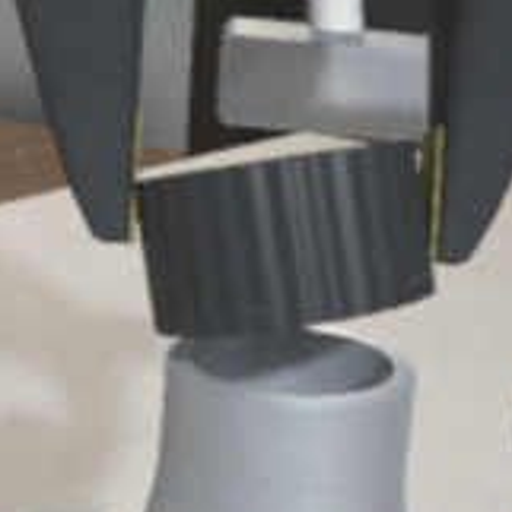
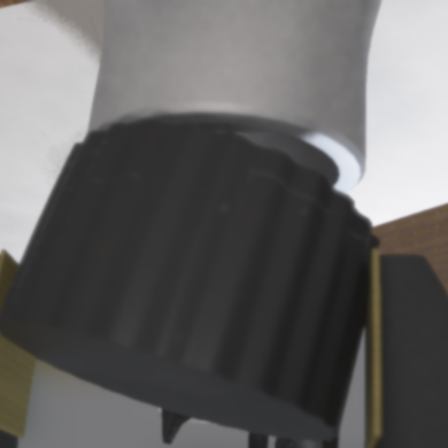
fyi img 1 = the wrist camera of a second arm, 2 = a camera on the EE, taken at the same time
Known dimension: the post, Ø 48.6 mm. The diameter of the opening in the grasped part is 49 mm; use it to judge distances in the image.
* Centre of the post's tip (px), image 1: [291, 359]
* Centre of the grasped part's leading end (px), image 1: [295, 310]
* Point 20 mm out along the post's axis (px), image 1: [300, 259]
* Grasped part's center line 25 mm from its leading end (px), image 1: [276, 181]
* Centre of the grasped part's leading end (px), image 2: [219, 222]
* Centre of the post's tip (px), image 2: [224, 172]
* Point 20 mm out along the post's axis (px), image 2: [215, 286]
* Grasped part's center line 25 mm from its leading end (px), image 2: [171, 364]
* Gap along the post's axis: 9.4 mm
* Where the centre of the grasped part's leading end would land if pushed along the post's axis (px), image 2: [223, 169]
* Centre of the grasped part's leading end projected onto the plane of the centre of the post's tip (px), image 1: [291, 356]
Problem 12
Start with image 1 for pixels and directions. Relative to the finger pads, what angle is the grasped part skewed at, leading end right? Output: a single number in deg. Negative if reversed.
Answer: 13
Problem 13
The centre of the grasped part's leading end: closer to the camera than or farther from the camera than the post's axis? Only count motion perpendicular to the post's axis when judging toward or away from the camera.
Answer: Farther
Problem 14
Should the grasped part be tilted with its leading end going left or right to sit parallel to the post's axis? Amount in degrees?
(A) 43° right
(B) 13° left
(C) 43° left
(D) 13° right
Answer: B
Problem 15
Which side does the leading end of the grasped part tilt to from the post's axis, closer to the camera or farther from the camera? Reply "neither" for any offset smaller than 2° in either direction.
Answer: Closer
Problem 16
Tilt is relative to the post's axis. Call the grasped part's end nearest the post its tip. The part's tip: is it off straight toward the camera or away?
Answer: Toward, by 10°.
